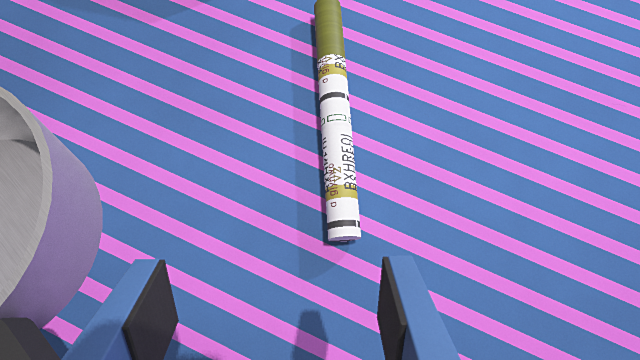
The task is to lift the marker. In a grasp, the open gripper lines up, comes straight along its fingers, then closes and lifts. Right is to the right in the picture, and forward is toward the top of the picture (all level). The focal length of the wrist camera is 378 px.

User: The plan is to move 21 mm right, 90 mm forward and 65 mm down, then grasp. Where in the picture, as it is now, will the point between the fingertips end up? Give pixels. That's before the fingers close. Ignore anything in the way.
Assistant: [335, 113]

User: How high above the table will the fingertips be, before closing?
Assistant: 17 mm

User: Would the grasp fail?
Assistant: No

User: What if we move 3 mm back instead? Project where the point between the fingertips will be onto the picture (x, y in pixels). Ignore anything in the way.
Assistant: [276, 301]

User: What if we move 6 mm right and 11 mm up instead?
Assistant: [297, 287]

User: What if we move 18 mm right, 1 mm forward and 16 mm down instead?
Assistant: [337, 287]

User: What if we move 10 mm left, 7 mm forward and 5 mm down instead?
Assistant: [245, 264]
